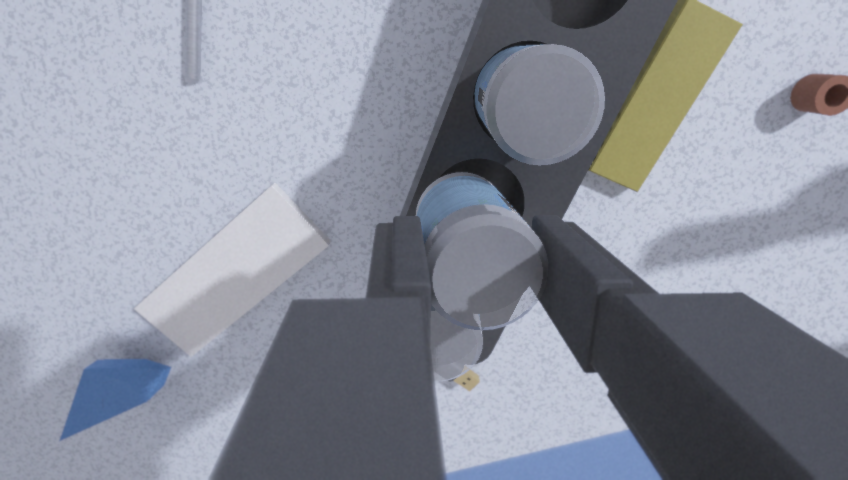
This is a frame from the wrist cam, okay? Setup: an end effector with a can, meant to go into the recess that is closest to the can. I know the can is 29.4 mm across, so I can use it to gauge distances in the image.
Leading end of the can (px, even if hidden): [459, 214]
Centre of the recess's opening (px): [476, 205]
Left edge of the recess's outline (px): [430, 214]
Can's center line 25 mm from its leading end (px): [470, 239]
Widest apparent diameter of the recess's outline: 96 px
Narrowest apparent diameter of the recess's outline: 90 px
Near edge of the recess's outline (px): [468, 159]
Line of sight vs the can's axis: 18 deg
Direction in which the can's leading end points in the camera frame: [-0.05, -0.33, 0.94]
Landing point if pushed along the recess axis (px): [459, 211]
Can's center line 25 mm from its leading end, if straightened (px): [463, 243]
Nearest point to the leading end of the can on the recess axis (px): [477, 209]
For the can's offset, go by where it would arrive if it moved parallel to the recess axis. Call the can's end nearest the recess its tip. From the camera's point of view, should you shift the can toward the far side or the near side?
The near side
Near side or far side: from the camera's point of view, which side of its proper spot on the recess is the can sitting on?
Far side
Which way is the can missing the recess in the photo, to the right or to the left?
It's missing it to the left.
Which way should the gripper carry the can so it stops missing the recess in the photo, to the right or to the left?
It should carry it to the right.
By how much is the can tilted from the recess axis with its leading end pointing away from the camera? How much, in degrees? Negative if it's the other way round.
1
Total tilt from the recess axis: 5 deg
